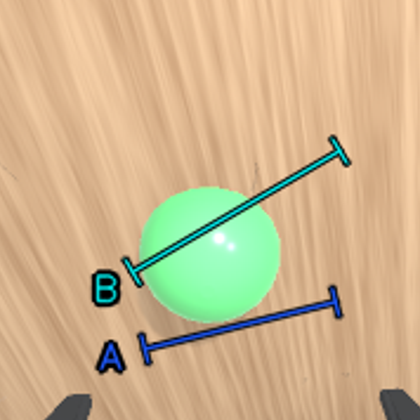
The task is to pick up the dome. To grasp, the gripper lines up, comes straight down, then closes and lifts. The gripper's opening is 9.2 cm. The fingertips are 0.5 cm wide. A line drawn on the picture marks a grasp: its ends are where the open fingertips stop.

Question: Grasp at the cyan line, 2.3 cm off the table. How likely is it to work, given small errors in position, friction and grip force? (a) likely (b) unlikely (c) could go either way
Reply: b
